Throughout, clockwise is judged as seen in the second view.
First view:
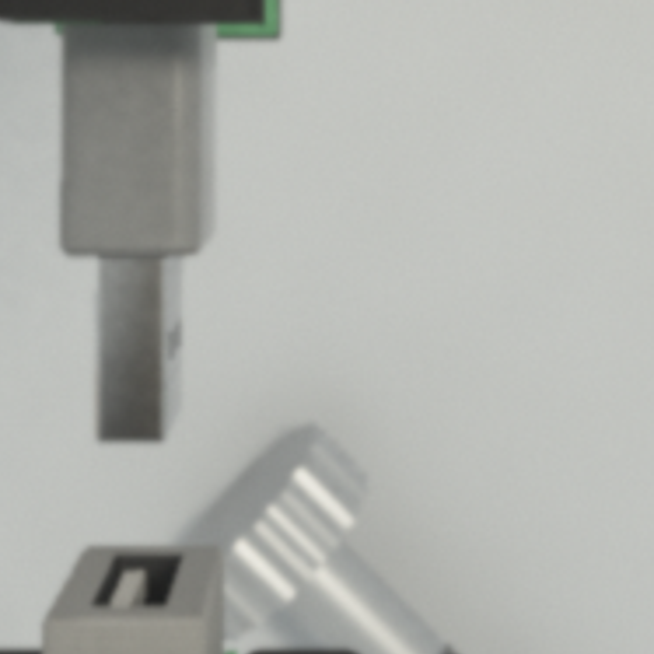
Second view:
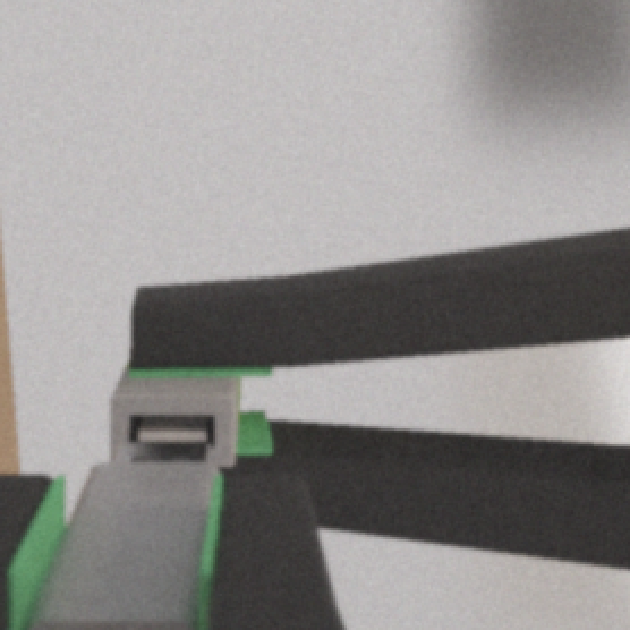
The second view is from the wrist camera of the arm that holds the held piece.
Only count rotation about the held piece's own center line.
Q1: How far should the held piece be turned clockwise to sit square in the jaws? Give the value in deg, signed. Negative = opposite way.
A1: 0
